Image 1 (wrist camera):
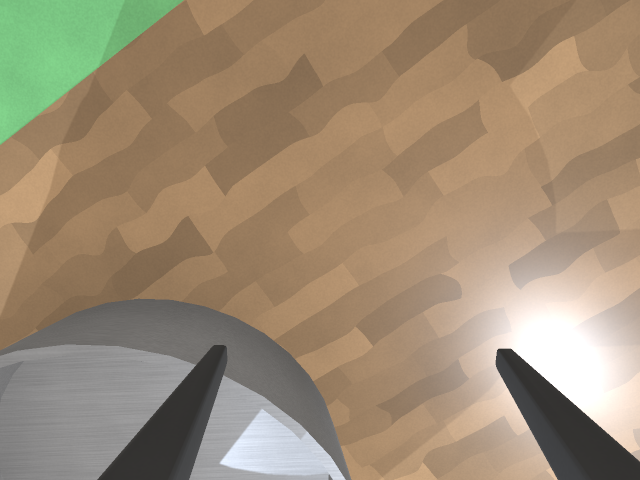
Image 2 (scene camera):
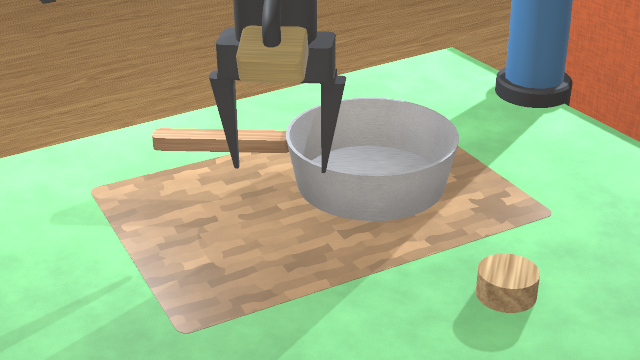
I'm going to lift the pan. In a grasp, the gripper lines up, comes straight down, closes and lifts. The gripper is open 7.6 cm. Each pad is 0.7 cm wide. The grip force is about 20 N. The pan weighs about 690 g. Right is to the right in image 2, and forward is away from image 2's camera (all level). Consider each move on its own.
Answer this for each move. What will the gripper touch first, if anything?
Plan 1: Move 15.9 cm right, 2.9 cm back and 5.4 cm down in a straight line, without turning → The pan
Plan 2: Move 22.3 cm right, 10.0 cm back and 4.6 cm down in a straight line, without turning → The cylinder
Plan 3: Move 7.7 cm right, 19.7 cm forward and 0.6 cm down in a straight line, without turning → The pan
